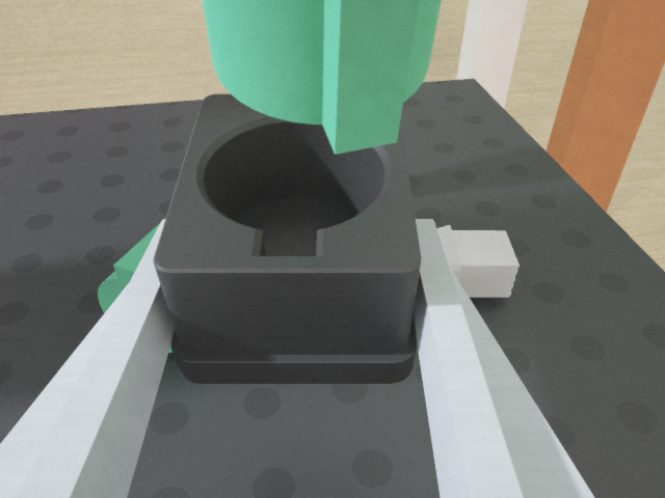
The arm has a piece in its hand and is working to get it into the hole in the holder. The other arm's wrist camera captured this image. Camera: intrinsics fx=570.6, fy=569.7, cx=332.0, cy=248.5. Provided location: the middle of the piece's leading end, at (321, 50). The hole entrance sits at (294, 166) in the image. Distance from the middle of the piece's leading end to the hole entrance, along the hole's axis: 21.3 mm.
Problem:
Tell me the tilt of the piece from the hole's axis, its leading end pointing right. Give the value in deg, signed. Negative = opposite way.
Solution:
-1
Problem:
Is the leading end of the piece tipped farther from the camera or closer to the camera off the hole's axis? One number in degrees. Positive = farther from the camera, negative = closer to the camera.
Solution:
9
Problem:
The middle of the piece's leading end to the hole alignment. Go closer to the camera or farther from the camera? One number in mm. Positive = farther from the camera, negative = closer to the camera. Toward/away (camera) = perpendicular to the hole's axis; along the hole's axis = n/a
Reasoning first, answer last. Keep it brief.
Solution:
Leading end at (321, 50), hole at (294, 166)
Gap along the axis ≈ 21.3 mm
Pushed straight in, it lands at (323, 171)
Its miss has a component of 6.3 px closer to the camera
Scale that way ≈ 3.6 px/mm
Offset = 6.3 / 3.6 = 1.8 mm
So: 1.8
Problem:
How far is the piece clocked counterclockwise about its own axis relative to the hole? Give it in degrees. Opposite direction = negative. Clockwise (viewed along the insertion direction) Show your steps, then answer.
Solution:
Across its leading end, its midline runs from (214, 67) to (420, 35)
Matched to the hole, that would run from (213, 48) to (427, 53)
So it's rolled about 16° counterclockwise
So: 16
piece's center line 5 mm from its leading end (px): (321, 18)
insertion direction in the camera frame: [0.00, 0.70, 0.71]
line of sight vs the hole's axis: 53°
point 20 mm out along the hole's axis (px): (287, 54)
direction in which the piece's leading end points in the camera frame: [-0.02, 0.58, 0.81]
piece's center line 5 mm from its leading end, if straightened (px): (320, 15)
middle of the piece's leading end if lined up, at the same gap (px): (287, 46)
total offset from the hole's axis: 5.1 mm
